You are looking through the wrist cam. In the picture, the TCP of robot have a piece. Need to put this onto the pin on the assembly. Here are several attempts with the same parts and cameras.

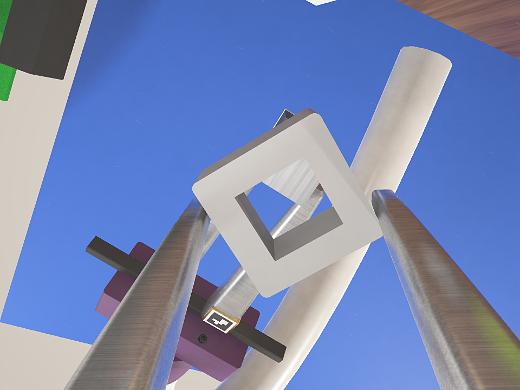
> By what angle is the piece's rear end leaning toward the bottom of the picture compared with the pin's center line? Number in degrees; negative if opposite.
-1

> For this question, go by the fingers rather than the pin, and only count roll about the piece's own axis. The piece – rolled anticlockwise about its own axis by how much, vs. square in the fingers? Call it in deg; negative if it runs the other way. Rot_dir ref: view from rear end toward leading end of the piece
+27

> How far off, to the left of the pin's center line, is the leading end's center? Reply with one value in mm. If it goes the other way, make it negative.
+3

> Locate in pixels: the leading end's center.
[286, 194]

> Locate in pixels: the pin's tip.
[295, 175]

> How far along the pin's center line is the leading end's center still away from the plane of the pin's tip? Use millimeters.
Unclear when looking along the axis: roughly 0 to 11 mm. A look from the side would settle it.

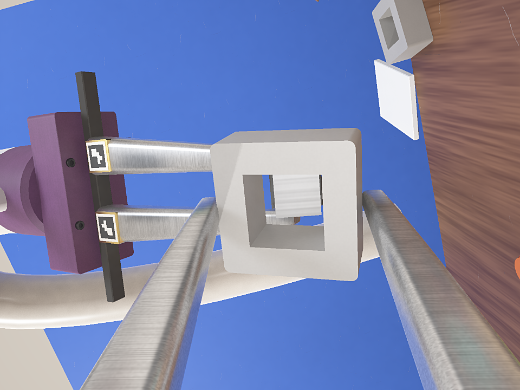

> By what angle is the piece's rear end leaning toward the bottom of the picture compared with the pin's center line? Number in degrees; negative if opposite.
+11

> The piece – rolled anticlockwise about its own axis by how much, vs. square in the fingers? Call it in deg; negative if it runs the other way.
+1

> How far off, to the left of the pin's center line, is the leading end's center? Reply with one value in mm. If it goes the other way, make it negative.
0

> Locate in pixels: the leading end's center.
[297, 192]

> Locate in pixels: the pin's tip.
[297, 194]

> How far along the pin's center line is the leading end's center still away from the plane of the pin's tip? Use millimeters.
Unclear when looking along the axis: roughly 3 to 21 mm. A look from the side would settle it.

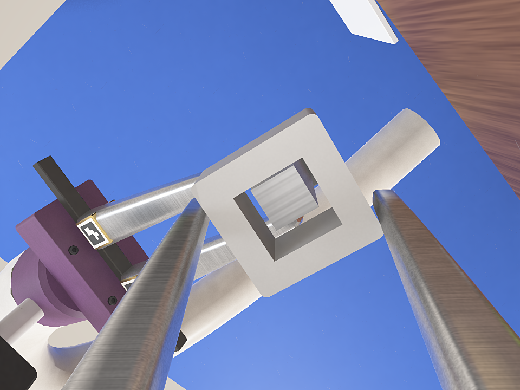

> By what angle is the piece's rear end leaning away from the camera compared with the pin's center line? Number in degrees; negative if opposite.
0

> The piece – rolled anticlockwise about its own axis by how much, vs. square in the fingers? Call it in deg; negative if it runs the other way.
+28

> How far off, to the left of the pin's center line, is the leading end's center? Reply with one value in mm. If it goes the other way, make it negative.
-1

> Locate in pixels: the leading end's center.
[287, 193]

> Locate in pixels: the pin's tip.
[284, 198]

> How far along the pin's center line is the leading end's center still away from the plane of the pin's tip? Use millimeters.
1 mm

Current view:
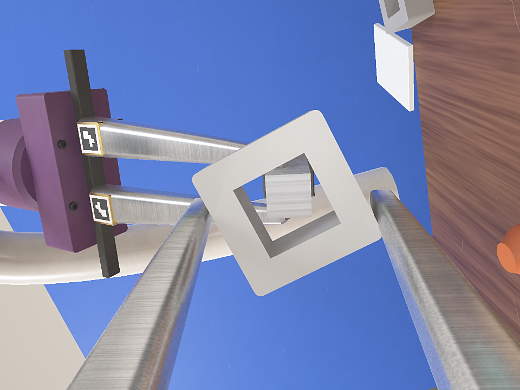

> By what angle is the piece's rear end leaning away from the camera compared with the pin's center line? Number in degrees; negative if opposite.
-6

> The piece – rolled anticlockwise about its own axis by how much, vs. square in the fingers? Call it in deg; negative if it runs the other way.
+25

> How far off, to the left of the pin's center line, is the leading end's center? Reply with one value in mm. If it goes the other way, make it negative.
+1

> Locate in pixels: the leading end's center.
[287, 195]

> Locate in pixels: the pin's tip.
[288, 196]

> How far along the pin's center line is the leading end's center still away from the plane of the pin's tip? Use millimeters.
17 mm

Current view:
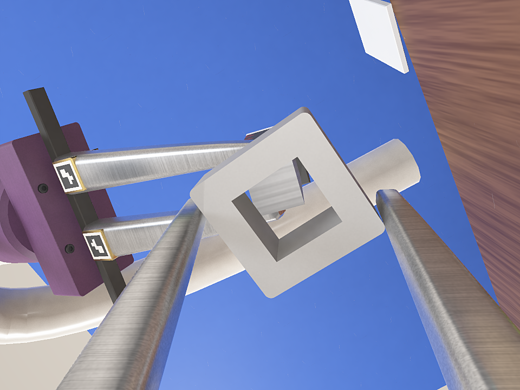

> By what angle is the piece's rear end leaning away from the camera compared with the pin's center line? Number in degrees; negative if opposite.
0

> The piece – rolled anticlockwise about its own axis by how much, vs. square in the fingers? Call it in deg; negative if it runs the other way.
+32

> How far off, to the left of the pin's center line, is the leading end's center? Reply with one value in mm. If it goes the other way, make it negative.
-5

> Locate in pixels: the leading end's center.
[287, 193]

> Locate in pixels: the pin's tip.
[273, 187]

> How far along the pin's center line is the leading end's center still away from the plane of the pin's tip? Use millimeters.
1 mm
